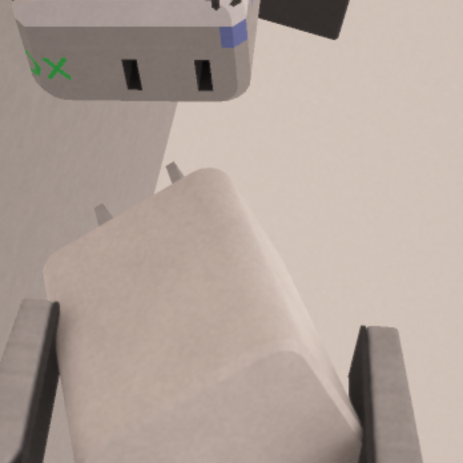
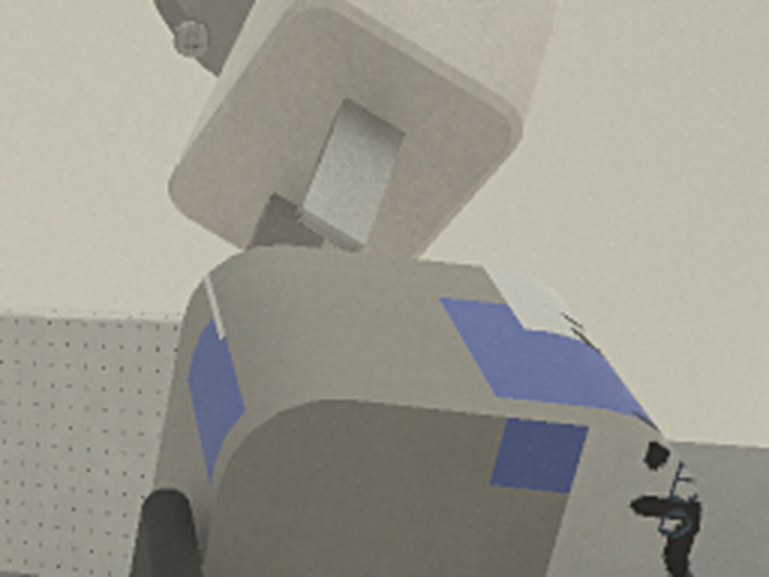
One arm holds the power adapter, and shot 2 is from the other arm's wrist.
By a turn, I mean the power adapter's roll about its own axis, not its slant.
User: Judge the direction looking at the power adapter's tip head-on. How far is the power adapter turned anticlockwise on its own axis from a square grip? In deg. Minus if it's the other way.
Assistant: -31.4

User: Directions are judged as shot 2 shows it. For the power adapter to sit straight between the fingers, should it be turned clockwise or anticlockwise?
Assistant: anticlockwise
